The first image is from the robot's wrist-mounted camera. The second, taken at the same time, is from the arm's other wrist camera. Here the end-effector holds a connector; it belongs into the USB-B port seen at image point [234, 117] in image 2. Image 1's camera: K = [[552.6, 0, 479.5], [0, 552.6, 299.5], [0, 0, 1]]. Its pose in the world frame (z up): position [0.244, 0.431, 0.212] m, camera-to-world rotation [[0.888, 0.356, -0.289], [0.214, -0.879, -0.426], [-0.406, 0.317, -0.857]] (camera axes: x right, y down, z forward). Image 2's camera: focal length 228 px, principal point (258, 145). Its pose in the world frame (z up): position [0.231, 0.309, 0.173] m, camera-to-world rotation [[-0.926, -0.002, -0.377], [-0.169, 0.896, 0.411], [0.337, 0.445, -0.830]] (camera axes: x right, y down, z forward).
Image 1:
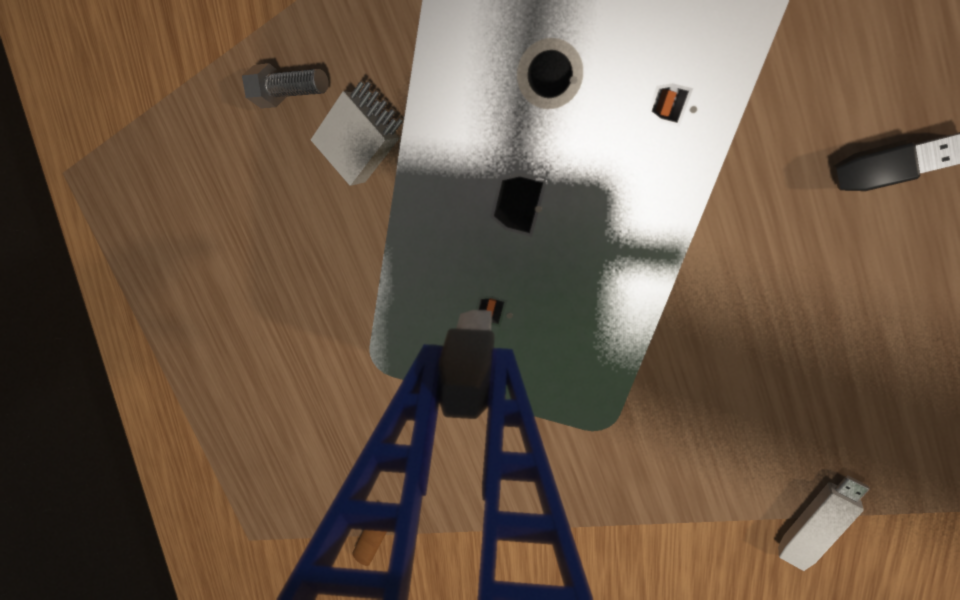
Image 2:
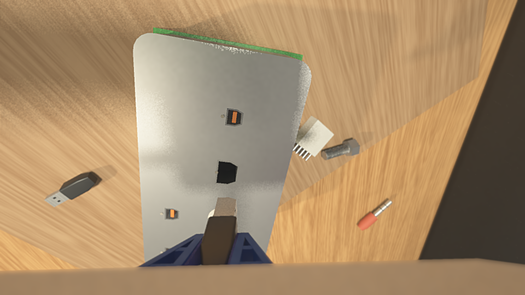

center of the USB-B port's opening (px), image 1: (490, 310)
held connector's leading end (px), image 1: (475, 325)
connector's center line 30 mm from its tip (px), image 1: (461, 398)
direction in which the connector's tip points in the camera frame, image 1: [0.08, -0.42, 0.91]
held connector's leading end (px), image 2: (227, 204)
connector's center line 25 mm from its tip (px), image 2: (218, 258)
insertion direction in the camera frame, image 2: [-0.08, -0.43, 0.90]
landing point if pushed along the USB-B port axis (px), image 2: (231, 149)
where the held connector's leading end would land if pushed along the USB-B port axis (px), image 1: (501, 254)

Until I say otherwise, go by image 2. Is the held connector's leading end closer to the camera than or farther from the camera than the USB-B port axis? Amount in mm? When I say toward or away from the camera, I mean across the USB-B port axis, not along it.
farther, 20 mm

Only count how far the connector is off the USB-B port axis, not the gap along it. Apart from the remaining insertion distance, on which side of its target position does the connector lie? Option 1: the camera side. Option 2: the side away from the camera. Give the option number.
2

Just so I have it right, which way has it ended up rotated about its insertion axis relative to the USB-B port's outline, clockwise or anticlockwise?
Anticlockwise

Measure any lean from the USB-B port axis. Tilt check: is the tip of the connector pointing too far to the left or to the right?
right
